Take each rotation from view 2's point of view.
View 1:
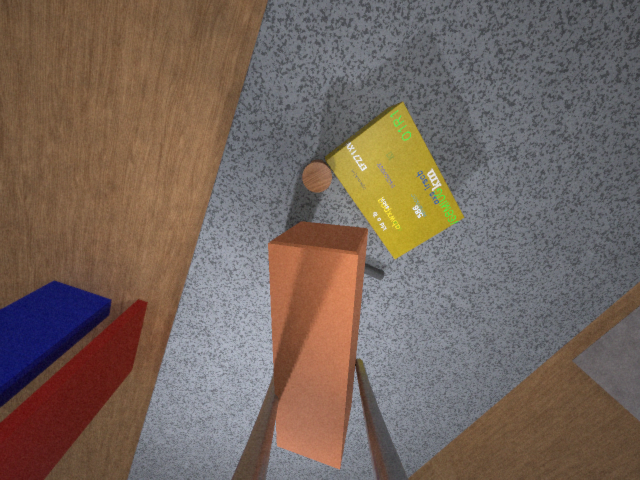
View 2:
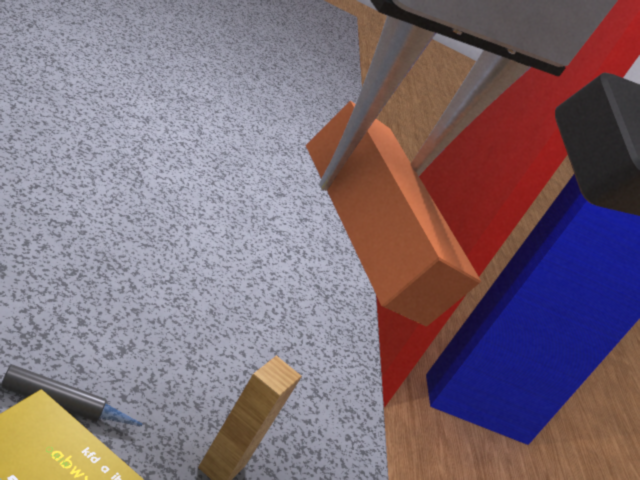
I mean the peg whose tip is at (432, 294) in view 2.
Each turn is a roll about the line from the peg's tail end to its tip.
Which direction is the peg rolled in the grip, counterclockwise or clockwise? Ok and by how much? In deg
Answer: 17 deg clockwise
